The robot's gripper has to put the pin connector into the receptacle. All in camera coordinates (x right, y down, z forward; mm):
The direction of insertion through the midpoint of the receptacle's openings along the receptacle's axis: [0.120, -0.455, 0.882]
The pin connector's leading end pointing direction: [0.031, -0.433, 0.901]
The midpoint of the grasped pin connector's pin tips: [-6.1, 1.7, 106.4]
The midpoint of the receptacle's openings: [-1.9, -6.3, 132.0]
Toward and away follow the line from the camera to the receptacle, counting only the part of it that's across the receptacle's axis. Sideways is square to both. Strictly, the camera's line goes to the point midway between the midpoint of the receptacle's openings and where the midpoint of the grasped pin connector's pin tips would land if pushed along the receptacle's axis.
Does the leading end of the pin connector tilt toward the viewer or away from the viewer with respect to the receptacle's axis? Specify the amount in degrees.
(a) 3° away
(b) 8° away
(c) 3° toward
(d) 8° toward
a
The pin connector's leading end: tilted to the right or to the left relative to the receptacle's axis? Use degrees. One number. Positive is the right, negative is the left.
-4
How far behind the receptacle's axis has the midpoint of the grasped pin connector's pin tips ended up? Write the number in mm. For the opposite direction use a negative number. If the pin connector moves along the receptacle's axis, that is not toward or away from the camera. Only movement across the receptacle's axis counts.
-4.2
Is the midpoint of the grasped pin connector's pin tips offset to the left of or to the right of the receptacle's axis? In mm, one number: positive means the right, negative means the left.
-2.3
